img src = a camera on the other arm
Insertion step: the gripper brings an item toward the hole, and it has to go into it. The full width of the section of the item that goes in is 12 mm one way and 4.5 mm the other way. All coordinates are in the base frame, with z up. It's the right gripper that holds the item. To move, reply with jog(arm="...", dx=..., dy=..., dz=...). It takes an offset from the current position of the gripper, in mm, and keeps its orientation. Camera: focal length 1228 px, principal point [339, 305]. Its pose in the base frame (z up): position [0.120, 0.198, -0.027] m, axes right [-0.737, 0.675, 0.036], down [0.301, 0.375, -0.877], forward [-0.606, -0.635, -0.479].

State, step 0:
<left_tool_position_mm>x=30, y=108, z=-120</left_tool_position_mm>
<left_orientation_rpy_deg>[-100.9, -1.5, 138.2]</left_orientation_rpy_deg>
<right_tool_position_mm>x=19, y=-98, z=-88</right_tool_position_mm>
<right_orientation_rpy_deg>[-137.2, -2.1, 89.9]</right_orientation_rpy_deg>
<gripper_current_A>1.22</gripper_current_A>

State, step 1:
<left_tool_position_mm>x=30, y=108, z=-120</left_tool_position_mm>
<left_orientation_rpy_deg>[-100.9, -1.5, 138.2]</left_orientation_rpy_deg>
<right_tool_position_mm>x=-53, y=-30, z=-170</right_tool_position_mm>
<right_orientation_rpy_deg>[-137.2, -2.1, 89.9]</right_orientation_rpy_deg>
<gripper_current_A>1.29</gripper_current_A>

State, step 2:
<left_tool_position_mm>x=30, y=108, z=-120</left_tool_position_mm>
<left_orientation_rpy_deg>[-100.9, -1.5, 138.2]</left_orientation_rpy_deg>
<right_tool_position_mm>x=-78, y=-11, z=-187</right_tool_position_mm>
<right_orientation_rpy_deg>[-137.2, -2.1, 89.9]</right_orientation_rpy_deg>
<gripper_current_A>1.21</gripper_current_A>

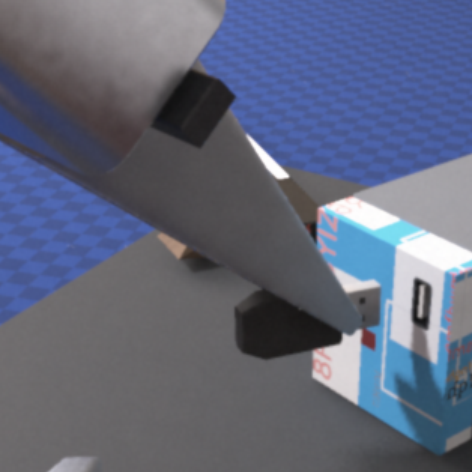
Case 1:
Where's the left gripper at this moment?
x=30, y=108, z=-120
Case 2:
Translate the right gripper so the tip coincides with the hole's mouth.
jog(arm="right", dx=-9, dy=7, dz=0)
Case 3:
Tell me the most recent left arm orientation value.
[-100.9, -1.5, 138.2]
